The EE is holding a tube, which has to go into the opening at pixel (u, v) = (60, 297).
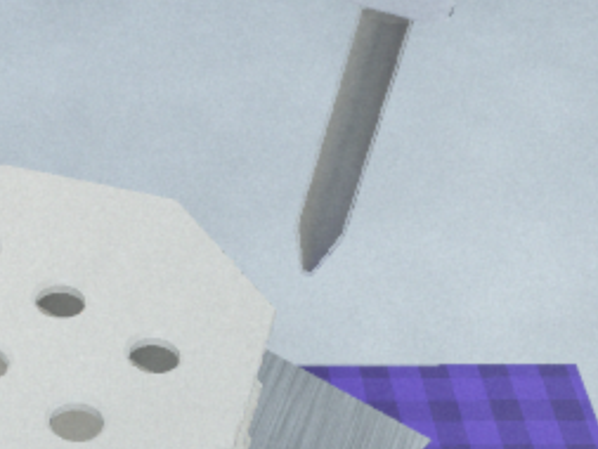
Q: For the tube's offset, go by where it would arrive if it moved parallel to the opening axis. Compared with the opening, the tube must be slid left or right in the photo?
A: Left
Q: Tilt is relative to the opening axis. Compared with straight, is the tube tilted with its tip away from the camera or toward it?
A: It's tilted with its tip toward the camera.
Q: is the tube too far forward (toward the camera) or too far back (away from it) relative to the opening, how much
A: too far forward, 6 mm
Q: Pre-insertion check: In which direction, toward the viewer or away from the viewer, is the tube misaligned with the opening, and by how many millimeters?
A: Toward the viewer, 6 mm
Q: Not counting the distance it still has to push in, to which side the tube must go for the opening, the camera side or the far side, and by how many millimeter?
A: To the far side, 6 mm.
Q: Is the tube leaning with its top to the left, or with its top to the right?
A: Top to the right
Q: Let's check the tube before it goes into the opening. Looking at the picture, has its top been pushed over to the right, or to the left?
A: Right
